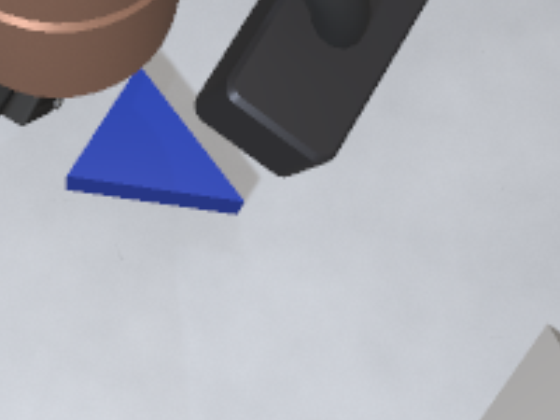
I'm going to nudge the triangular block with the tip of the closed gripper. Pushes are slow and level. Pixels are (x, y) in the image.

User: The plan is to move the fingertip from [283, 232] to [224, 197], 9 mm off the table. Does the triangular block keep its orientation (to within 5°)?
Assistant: Yes
